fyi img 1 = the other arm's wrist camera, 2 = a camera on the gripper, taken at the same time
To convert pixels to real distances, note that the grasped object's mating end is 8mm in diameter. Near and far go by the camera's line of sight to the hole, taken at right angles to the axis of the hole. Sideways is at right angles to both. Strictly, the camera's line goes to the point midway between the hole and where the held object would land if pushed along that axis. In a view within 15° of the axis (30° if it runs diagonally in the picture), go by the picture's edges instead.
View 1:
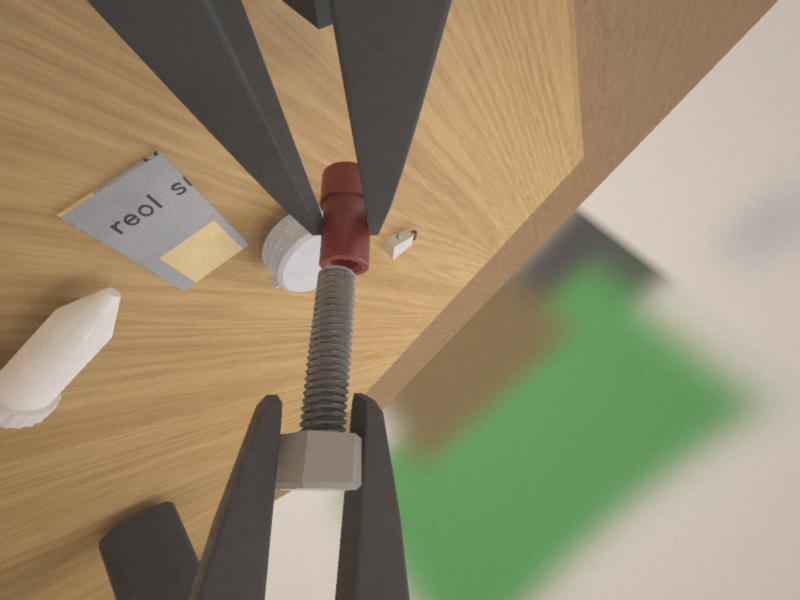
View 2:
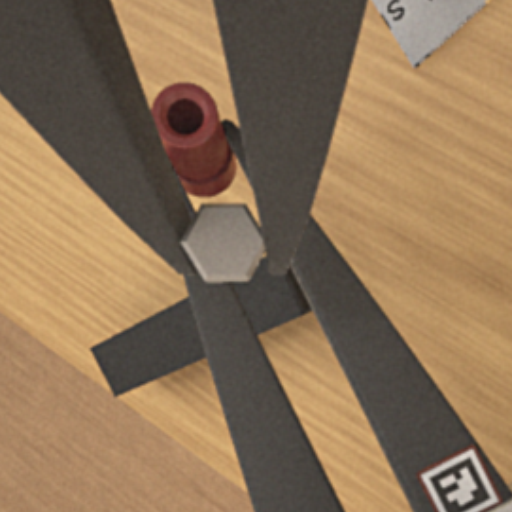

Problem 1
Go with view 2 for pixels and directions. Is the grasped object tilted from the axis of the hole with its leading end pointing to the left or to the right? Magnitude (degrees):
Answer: 0°

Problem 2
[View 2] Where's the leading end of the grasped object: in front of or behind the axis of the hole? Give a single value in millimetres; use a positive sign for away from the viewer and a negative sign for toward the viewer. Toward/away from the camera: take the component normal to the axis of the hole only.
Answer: -43.3

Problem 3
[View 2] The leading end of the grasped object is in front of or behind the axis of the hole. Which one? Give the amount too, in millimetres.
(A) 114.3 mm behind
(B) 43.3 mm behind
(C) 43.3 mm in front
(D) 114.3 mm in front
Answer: C

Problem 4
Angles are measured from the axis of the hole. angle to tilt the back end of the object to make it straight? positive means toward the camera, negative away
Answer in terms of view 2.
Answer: -10°

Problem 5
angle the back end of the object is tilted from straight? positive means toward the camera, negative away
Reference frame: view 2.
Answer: +10°
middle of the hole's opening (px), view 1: (344, 267)
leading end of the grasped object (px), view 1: (337, 275)
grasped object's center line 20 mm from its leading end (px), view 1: (328, 369)
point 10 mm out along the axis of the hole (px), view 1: (342, 295)
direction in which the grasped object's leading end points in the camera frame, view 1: [0.00, -0.88, 0.48]
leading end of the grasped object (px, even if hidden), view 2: (231, 258)
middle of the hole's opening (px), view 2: (184, 114)
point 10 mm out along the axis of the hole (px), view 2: (177, 95)
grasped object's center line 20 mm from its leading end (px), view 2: (228, 251)
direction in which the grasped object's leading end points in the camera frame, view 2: [-0.13, -0.13, 0.98]
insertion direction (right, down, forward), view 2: [-0.07, 0.02, 1.00]
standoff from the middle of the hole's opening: 21.2 mm
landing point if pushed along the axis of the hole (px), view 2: (240, 278)
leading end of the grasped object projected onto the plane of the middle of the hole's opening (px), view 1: (342, 188)
